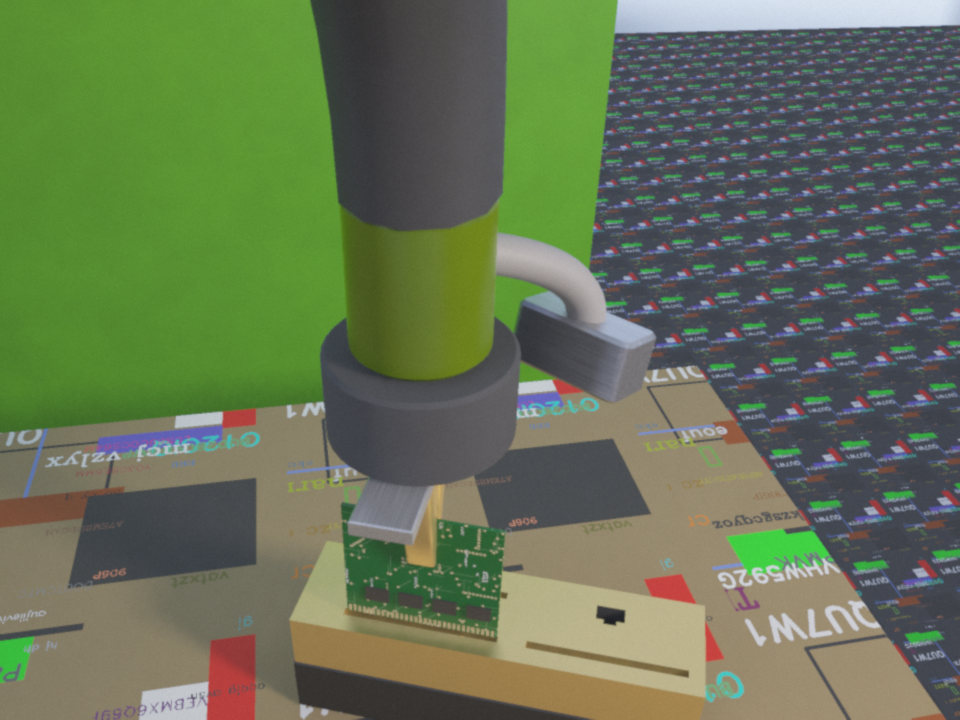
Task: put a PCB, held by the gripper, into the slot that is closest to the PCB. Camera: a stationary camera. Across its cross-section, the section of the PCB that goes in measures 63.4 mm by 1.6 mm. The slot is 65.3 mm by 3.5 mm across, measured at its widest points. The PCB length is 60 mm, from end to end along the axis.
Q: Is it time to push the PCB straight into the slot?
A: Not yet. Move the PCB 0.8 mm to the left. Then slide it straight in.
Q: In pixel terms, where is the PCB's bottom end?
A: (421, 622)
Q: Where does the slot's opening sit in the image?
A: (419, 624)
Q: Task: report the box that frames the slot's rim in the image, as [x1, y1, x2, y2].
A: [342, 607, 498, 642]
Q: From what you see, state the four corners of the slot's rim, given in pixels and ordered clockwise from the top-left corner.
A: (345, 607), (498, 635), (496, 642), (342, 614)
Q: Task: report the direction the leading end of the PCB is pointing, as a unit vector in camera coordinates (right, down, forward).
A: [-0.04, 0.83, 0.56]
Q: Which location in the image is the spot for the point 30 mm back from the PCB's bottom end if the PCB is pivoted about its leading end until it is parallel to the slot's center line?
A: (421, 571)
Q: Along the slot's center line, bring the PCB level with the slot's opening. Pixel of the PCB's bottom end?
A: (421, 624)
